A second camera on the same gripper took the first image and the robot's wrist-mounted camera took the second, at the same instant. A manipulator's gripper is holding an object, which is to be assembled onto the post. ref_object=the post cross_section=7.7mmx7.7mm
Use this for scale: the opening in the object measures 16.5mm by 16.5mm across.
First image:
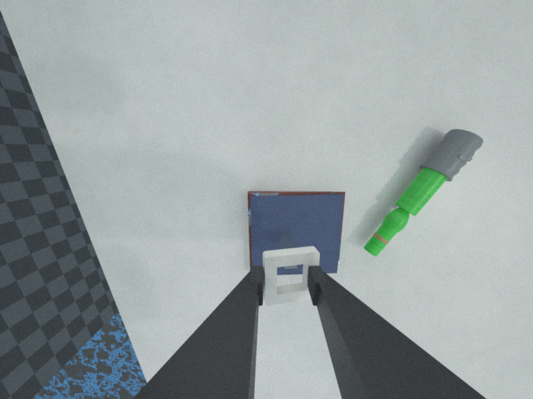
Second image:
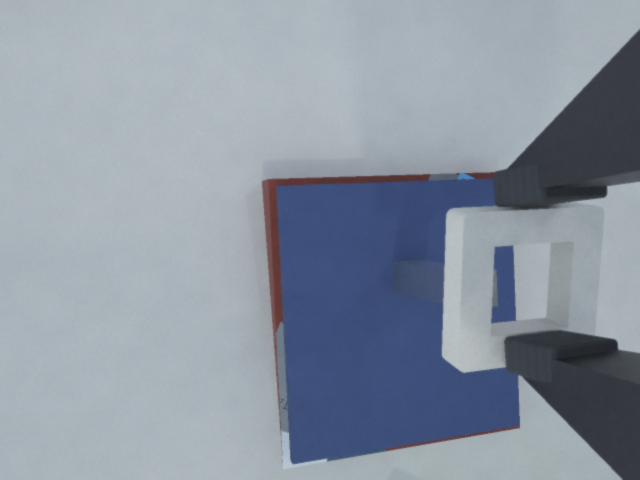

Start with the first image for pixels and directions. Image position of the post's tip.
(290, 263)

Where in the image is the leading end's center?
(288, 271)

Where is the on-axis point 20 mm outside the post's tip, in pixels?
(296, 284)

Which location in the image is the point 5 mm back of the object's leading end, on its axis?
(291, 277)

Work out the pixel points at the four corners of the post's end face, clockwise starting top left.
(284, 257), (297, 257), (296, 268), (284, 268)

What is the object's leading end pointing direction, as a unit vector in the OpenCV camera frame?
[-0.19, -0.26, 0.95]

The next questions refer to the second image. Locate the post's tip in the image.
(480, 289)

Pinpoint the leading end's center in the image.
(511, 280)

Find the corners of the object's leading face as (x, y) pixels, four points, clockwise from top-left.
(445, 208), (580, 201), (570, 344), (441, 360)

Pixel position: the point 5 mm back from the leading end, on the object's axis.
(527, 286)

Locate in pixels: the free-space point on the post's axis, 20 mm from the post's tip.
(543, 300)

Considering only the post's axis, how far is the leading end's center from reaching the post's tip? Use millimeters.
9.8 mm

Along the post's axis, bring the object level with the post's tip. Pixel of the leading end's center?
(483, 276)

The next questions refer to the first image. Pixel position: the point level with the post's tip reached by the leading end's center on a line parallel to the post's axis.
(286, 262)

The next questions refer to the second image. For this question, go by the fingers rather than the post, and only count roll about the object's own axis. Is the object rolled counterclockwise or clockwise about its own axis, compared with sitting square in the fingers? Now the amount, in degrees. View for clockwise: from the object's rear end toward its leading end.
0°

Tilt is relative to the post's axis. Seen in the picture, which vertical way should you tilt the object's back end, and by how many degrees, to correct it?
Up, 9°

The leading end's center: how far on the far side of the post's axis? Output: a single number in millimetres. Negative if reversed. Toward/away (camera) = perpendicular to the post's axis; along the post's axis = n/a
+0.1

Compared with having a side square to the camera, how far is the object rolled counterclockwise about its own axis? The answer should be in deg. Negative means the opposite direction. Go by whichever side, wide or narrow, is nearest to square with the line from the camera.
+23

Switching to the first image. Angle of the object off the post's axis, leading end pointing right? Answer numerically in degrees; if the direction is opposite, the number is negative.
-8

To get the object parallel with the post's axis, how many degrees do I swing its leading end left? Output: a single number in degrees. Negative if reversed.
-8

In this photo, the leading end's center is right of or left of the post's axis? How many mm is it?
Left, 2.4 mm

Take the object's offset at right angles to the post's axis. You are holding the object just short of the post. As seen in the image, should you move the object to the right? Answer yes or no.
Yes
